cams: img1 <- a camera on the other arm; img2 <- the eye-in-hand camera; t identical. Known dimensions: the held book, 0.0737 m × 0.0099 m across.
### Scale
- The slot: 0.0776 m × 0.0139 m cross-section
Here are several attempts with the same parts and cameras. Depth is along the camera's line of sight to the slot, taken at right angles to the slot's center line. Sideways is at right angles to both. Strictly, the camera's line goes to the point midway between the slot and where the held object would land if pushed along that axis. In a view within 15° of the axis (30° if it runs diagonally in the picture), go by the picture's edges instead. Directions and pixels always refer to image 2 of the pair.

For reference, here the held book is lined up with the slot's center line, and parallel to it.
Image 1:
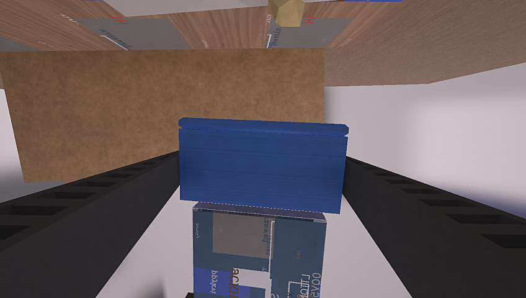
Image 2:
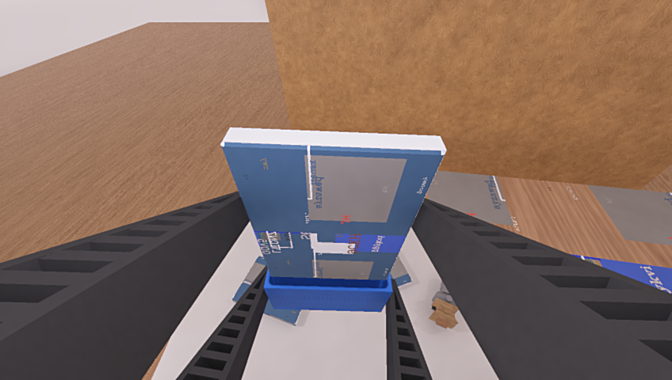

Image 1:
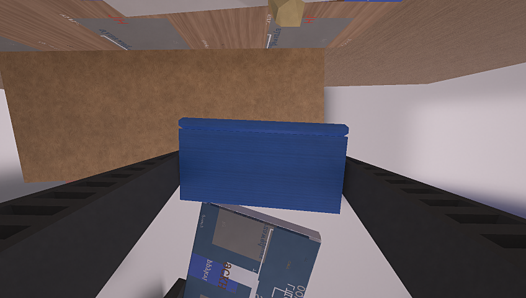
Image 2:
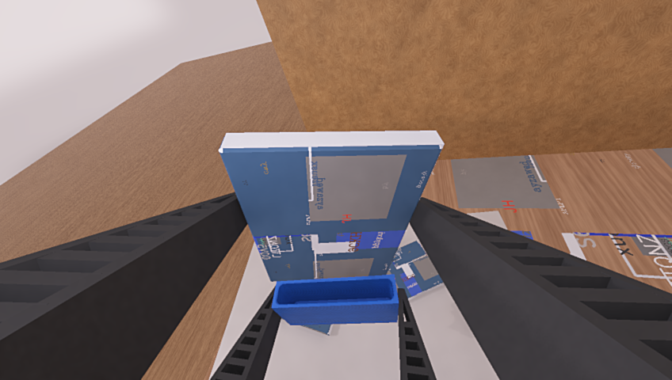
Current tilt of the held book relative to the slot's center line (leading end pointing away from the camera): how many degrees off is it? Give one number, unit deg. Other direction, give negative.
4.9

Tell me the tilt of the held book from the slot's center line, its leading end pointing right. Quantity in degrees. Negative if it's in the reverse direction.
-10.3

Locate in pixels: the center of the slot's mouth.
[333, 291]

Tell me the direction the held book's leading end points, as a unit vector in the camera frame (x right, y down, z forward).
[-0.04, 0.68, 0.73]
